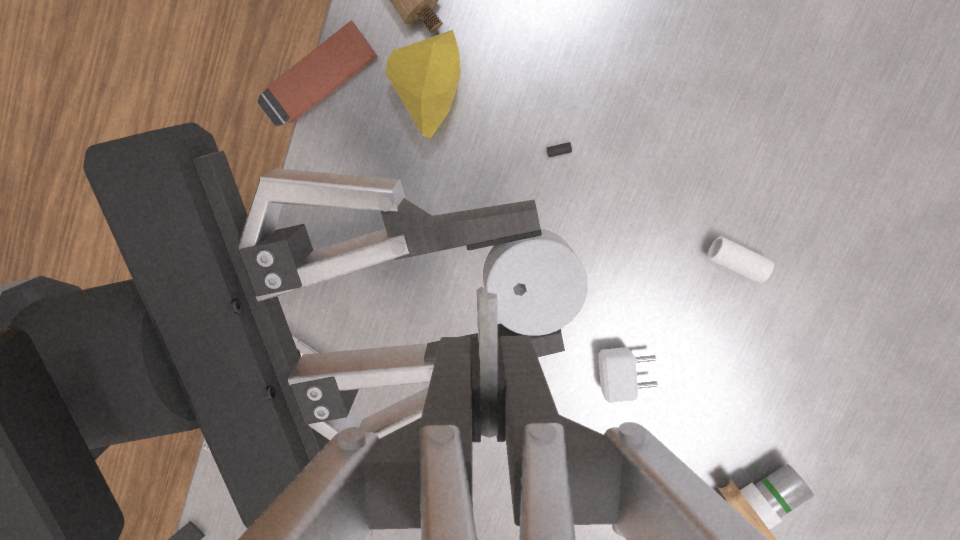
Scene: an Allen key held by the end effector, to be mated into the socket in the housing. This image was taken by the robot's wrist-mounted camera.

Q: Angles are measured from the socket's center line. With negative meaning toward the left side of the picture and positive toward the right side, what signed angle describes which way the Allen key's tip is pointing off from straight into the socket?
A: +3°
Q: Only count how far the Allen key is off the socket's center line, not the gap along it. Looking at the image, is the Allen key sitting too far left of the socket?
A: Yes
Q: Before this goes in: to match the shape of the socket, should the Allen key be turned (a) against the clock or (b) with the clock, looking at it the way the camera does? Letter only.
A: a
